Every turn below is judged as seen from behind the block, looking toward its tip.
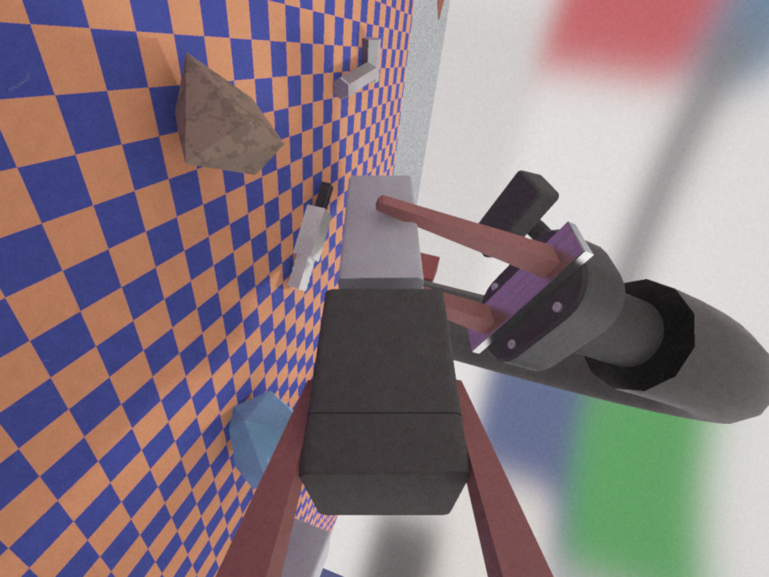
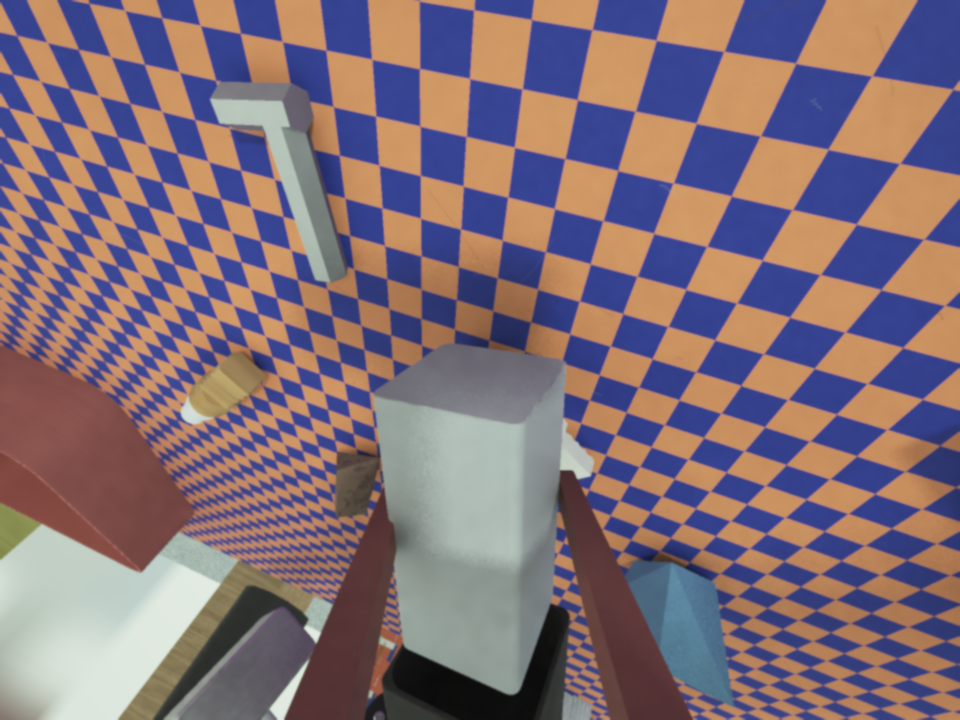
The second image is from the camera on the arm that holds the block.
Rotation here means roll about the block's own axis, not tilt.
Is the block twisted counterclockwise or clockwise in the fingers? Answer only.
Clockwise

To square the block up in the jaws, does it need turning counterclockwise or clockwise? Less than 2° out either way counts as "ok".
Counterclockwise
